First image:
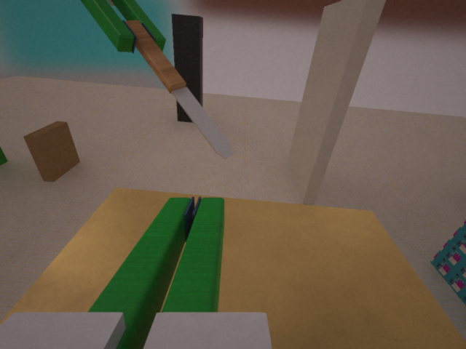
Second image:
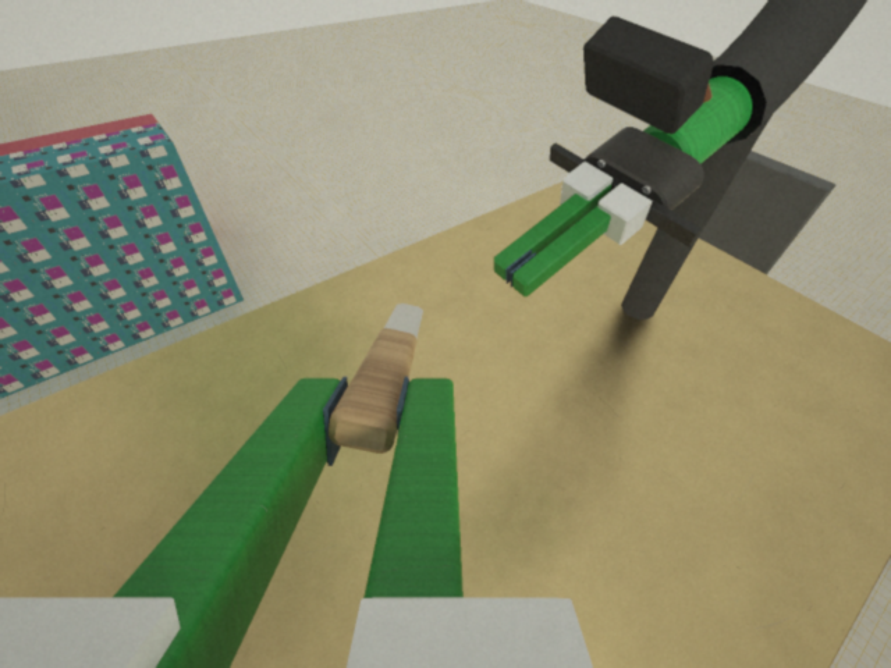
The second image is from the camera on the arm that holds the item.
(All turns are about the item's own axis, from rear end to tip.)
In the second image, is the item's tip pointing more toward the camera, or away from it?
Away
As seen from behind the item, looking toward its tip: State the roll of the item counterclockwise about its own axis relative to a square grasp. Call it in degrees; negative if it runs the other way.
-13
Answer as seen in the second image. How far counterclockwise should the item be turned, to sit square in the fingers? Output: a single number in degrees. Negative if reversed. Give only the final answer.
13
